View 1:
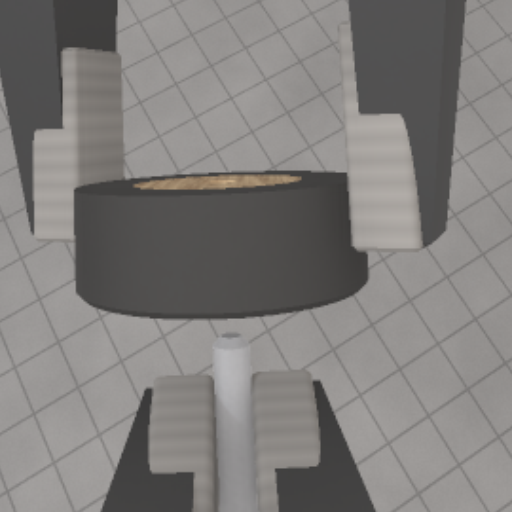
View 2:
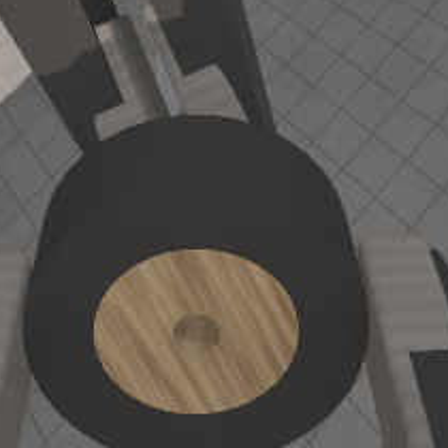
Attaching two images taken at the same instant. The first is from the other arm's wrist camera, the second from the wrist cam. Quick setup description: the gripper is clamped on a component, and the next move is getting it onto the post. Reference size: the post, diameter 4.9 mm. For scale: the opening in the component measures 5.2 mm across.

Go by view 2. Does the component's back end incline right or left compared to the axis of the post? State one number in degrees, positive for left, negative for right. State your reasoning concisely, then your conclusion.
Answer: Leading end at [195, 243]
10 mm back along its center line: [195, 309]
If it were straight, that would be at [195, 309]
The difference has a component of 0.1 px right
At about 8.86 px/mm, that's 0.1 / 8.86 = 0.0 mm
Its back end leans asin(0.0 / 10) = 0° that way
Answer: 0
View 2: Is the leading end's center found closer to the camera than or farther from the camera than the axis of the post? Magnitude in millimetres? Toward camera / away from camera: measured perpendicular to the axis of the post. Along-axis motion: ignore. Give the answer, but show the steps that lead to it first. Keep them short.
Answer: View 2: leading end at [195, 243], post at [195, 217]
View 1: leading end at [222, 284], post at [230, 335]
Let g be the gap along the axis, d the offset away from view 2's camera, and s the offset to the right in view 2
s ≈ -0.1 mm
In view 2 it looks 2.9 mm out along the axis: 0.65 g + 0.76 d = 2.9
In view 1 it looks 6.2 mm out along the axis: 0.97 g + 0.23 d + 0.11 s = 6.2
Solving: g = 6.9 mm, d = -2.1 mm
Answer: closer, 2.1 mm
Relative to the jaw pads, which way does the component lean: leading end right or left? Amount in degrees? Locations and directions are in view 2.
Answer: 0°
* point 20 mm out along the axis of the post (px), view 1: [223, 181]
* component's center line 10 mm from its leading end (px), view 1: [218, 206]
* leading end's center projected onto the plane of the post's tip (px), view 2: [194, 204]
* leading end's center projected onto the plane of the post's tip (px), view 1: [224, 339]
